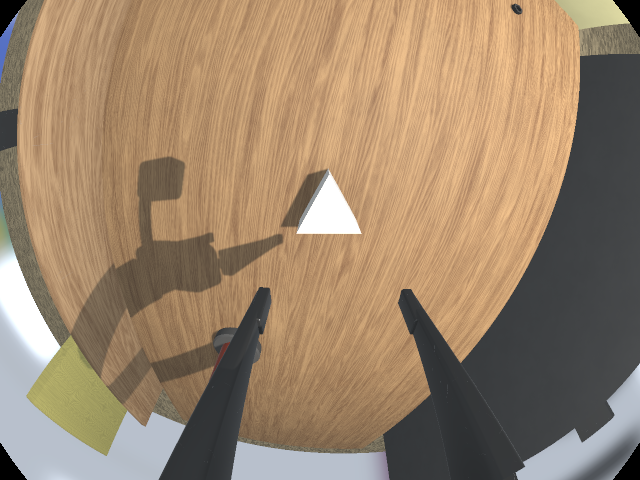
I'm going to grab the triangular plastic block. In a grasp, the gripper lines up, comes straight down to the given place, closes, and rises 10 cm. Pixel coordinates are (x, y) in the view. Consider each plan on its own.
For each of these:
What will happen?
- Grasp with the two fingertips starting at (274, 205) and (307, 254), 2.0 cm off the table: The fingers miss it, and close on air.
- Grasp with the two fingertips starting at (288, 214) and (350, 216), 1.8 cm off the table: A finger hits the triangular plastic block on the way in.
